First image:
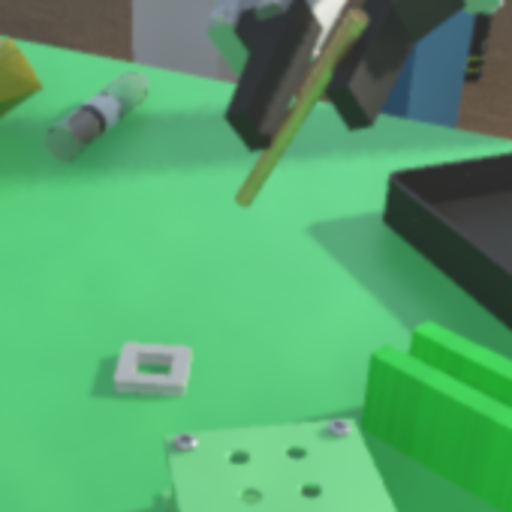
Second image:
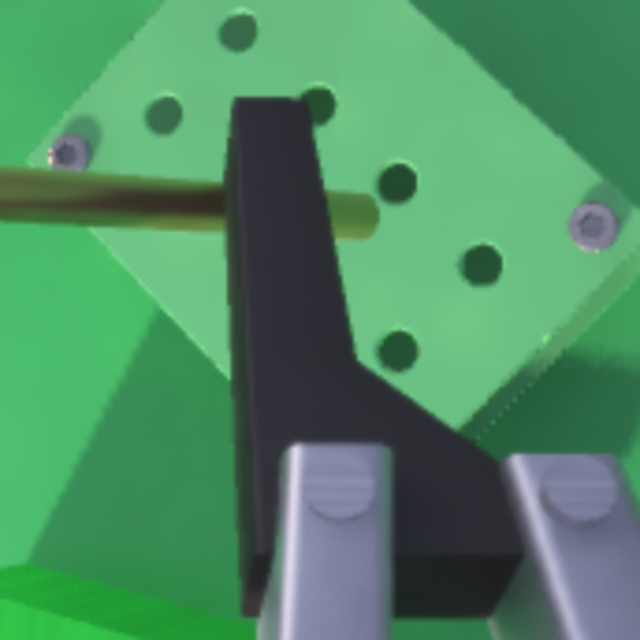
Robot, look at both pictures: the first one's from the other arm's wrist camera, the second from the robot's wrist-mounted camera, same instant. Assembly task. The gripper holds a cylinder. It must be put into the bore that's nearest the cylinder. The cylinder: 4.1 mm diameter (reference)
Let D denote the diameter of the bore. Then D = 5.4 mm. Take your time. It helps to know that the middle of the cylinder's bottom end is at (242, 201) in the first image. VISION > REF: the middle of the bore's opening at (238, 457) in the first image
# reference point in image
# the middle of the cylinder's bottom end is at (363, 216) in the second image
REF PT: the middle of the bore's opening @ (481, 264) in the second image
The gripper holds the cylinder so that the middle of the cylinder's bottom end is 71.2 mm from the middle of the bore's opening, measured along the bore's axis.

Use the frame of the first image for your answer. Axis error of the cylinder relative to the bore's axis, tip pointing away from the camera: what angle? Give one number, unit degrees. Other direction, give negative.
14
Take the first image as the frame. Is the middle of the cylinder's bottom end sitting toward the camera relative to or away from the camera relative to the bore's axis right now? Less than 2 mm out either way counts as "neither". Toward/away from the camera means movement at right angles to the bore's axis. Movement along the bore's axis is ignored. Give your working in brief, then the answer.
Tip at (242, 201), bore at (238, 457)
Gap along the axis ≈ 71.2 mm
Pushed straight in, it lands at (231, 448)
Its miss has a component of 8.2 px away from the camera
Scale that way ≈ 2.38 px/mm
Offset = 8.2 / 2.38 = 3.4 mm
So: away
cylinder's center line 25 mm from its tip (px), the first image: (295, 116)
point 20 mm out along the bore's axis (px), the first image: (241, 395)
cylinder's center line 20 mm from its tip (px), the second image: (190, 205)
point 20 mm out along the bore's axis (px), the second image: (448, 250)
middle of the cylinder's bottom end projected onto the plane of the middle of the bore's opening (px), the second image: (509, 277)
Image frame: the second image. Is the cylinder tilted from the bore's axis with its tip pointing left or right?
right
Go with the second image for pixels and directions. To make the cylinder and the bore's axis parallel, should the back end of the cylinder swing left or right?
right
